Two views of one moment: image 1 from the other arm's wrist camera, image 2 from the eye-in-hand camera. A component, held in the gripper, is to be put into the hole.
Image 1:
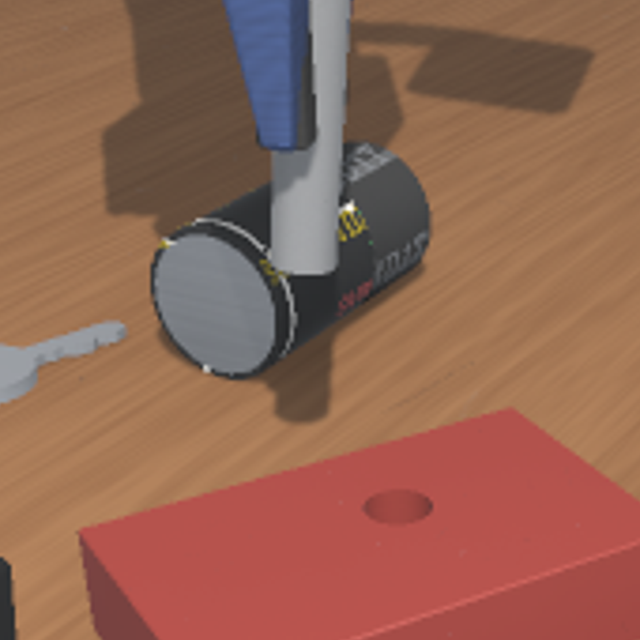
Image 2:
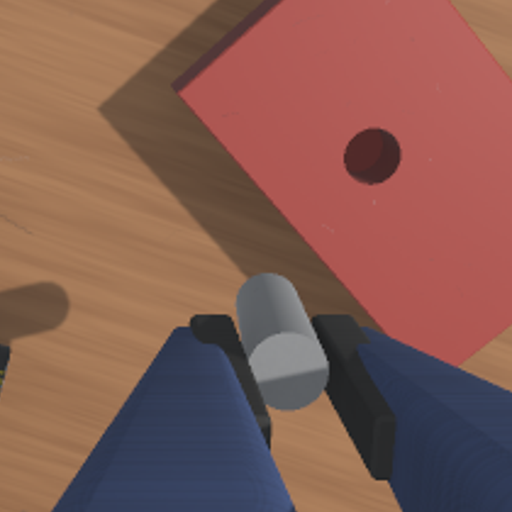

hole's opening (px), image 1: (398, 506)
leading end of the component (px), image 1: (303, 264)
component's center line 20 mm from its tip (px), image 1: (308, 139)
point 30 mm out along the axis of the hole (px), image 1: (391, 331)
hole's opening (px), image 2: (372, 156)
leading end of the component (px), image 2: (267, 303)
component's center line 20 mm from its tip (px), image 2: (275, 330)
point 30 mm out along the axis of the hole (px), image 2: (416, 185)
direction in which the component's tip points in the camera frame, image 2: [0.09, -0.21, 0.97]
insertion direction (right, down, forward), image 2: [0.00, -0.29, 0.96]
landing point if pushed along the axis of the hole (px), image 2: (244, 260)
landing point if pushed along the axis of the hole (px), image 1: (314, 426)
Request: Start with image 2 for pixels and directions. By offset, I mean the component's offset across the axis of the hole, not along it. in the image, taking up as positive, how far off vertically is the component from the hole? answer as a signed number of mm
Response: -20 mm
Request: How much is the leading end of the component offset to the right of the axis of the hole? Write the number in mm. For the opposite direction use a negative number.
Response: -23
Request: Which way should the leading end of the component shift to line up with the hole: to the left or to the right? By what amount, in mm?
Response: 23 mm right
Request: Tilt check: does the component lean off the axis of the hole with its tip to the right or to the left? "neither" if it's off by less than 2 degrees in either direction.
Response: right
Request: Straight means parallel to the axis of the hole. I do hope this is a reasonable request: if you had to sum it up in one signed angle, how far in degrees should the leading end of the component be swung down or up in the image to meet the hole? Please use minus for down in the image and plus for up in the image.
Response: +5°
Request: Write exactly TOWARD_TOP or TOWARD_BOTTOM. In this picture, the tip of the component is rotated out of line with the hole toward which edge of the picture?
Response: TOWARD_BOTTOM
